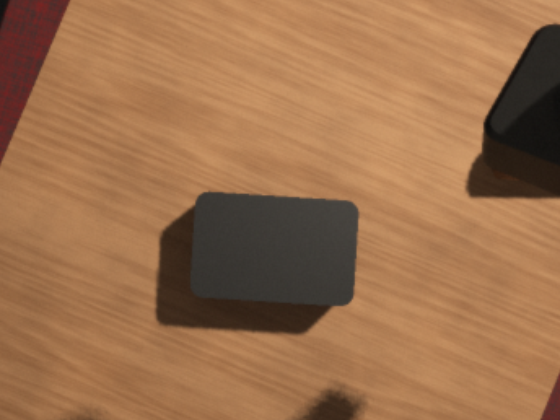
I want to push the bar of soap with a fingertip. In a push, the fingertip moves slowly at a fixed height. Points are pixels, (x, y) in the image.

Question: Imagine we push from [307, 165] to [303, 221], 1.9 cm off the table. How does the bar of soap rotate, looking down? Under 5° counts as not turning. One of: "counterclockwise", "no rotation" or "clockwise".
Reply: clockwise
